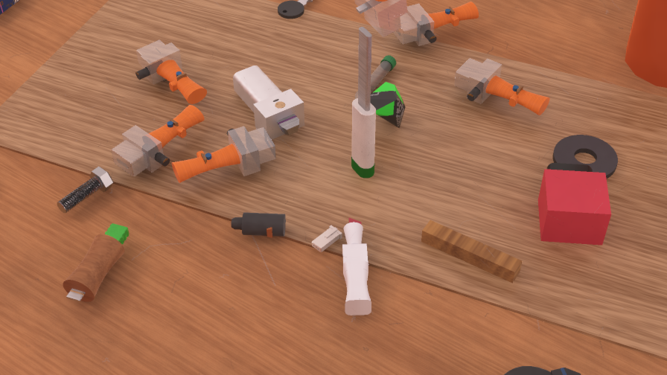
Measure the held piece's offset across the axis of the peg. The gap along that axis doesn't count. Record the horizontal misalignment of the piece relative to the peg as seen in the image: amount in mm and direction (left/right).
11 mm right

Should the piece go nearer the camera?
Yes

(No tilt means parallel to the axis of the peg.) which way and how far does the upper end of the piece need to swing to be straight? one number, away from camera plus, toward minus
+9°

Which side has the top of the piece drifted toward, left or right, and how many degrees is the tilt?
Left, 6°
